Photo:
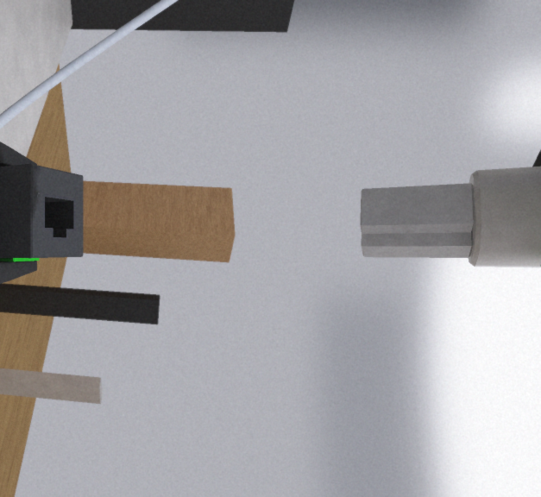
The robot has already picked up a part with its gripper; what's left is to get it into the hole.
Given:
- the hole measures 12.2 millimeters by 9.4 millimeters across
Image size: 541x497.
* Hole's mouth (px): (59, 213)
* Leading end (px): (362, 221)
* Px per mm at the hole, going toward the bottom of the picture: 4.1
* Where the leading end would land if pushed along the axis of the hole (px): (46, 229)
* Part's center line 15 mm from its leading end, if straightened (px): (470, 219)

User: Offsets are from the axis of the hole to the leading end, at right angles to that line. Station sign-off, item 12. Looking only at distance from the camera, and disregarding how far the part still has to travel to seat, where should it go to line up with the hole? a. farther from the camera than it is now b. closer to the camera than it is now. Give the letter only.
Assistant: a

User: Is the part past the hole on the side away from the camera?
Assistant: No

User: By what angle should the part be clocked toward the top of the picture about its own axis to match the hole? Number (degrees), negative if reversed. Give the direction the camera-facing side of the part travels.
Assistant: -21.9

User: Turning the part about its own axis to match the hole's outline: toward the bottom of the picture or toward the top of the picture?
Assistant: Down

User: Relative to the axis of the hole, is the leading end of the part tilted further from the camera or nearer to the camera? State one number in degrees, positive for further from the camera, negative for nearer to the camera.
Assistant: 0.0
